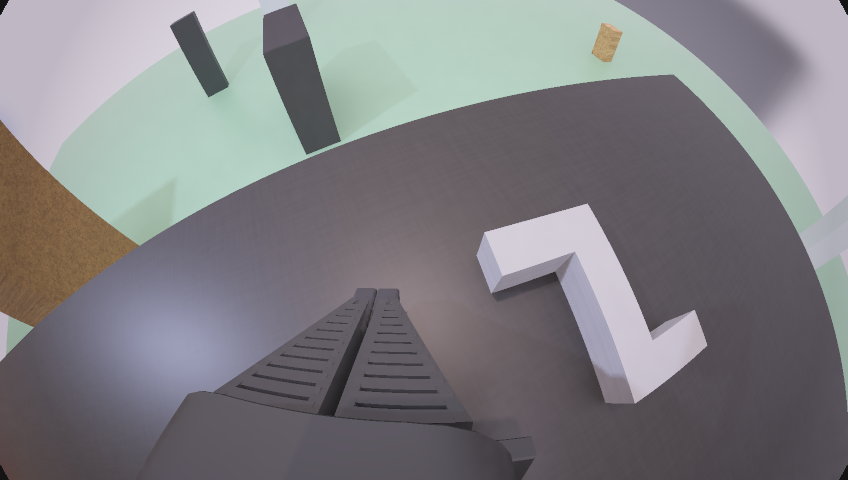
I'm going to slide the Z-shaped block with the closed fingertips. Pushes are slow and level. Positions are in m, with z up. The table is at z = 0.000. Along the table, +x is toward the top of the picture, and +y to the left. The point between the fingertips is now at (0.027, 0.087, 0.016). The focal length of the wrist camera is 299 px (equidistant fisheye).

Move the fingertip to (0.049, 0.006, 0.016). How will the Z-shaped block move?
It slides, and turns clockwise by about 20° (seen from above).

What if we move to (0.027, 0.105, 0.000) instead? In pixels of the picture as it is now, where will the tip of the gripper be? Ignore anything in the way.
(347, 312)

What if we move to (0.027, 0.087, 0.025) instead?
(375, 299)

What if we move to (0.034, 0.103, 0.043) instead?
(323, 265)

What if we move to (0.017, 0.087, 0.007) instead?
(381, 331)
